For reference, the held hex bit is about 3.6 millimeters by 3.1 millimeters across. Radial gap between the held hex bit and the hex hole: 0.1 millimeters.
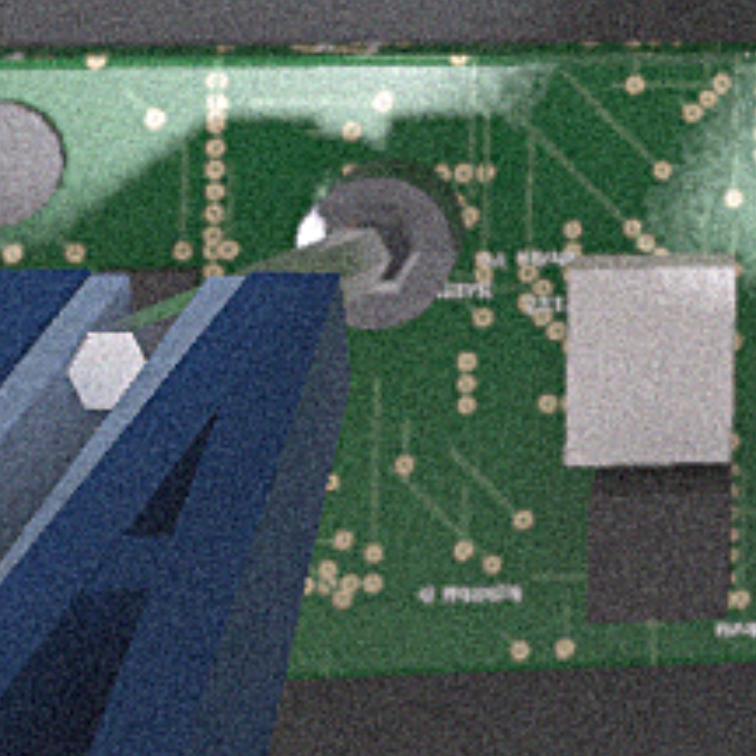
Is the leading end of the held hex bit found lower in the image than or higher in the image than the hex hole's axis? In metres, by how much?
Higher, 0.0005 m

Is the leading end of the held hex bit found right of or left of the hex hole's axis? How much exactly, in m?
Left, 0.0004 m

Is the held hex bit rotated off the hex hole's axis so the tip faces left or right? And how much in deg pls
Right, 9°

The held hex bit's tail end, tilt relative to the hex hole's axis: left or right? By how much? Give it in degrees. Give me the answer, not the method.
Left, 9°

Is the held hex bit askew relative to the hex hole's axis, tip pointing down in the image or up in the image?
Down

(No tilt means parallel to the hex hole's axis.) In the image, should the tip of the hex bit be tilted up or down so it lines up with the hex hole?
up
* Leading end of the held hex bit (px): x=358, y=258
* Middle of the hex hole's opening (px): x=375, y=253
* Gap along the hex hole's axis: 0.0032 m
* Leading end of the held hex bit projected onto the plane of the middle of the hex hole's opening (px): x=368, y=244
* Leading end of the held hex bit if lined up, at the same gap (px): x=365, y=267
